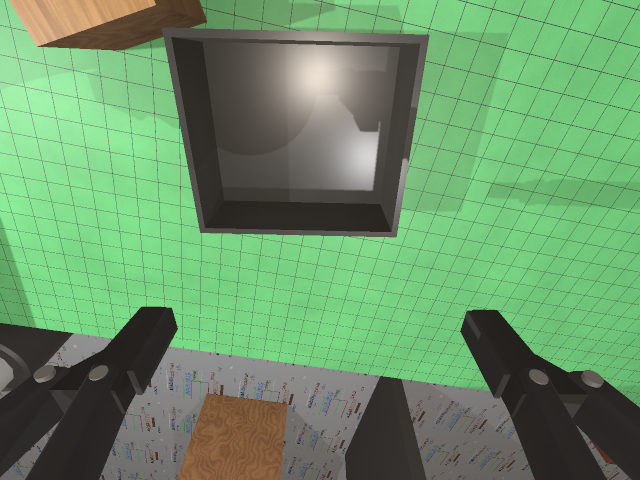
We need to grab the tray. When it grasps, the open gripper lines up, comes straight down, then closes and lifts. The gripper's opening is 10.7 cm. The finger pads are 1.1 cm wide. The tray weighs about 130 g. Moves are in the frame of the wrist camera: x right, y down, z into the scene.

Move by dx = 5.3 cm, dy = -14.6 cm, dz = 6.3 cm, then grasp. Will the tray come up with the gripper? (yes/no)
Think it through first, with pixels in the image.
Open fingertips: (319, 34) and (507, 36)
Their height above the table: 3.1 cm
Way in: a finger hits the tray at (315, 40).
Answer: no
